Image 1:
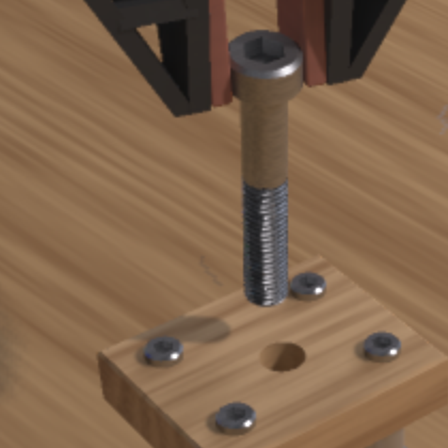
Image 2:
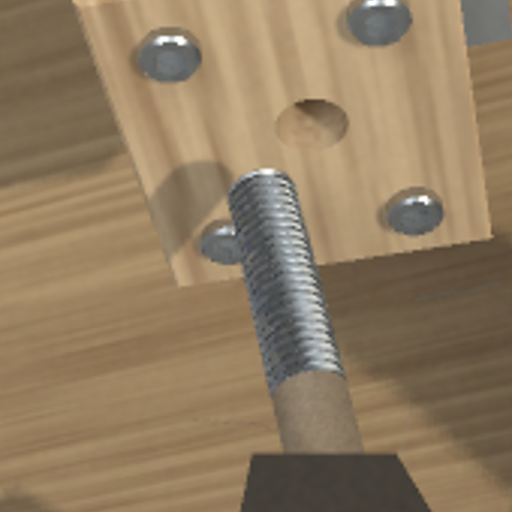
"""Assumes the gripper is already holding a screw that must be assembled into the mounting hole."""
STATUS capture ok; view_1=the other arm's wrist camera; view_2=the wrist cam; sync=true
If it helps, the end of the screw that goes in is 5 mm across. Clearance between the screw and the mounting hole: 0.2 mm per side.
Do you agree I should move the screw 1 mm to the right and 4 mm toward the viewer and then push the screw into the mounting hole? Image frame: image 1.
Not yet. Tilt the screw's back end 3° to the left and 7° away from the viewer, pivoting on its tip. Then make that move, and slide it straight in.
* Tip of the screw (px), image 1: [265, 293]
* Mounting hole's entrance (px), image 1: [282, 356]
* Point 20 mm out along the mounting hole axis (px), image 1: [273, 212]
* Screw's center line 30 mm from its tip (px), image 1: [264, 79]
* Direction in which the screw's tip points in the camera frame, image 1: [-0.13, 0.67, 0.73]
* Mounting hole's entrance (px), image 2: [311, 125]
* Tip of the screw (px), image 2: [260, 191]
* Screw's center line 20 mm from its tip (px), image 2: [317, 425]
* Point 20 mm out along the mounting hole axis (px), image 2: [332, 344]
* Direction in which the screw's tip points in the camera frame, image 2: [-0.14, -0.73, 0.67]
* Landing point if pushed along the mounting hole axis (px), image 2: [257, 126]
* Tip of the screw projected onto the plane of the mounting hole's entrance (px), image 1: [268, 337]
